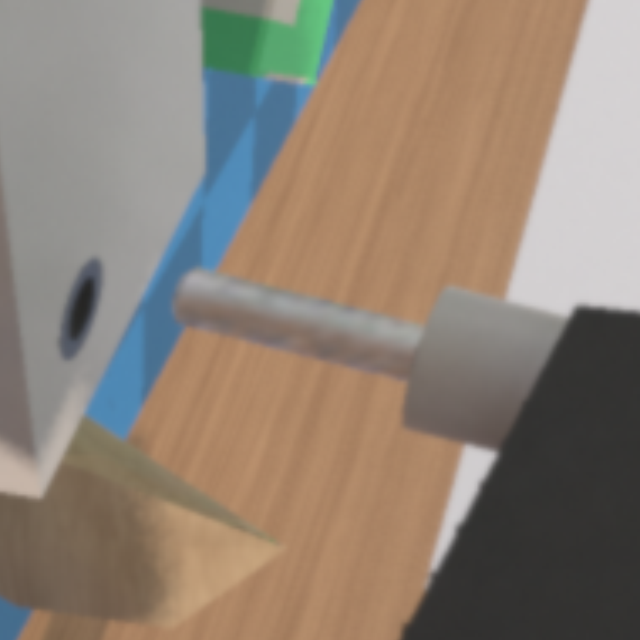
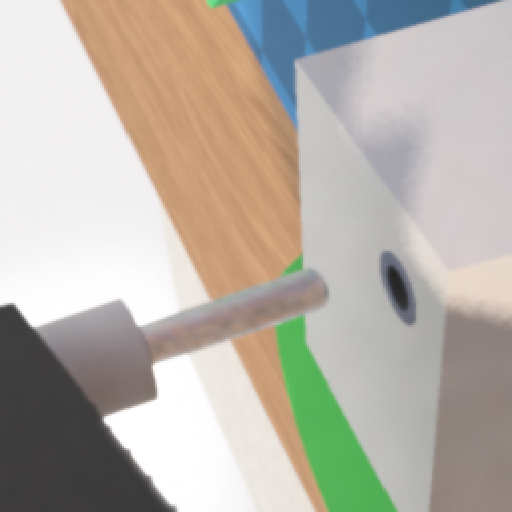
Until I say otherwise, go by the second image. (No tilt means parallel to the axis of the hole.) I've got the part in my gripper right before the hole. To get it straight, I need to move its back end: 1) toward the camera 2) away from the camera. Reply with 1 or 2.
2
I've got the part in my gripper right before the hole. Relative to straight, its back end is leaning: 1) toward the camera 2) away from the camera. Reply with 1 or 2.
1
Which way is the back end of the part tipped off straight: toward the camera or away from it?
The back end is tipped toward the camera.
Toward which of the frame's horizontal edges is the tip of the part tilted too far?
Toward the top edge
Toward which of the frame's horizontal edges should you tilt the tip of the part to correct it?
Toward the bottom edge
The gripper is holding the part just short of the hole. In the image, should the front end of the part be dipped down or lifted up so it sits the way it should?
down
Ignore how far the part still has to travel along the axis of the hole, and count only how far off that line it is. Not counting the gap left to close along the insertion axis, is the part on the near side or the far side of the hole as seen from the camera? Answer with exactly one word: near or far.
far
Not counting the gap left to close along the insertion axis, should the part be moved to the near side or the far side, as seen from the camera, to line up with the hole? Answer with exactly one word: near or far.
near
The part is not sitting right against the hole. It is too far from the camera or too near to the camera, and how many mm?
Too far from the camera, by 1.8 mm.
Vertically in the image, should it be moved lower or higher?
Lower
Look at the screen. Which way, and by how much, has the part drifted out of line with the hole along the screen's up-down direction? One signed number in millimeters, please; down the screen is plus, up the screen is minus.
-2.0 mm
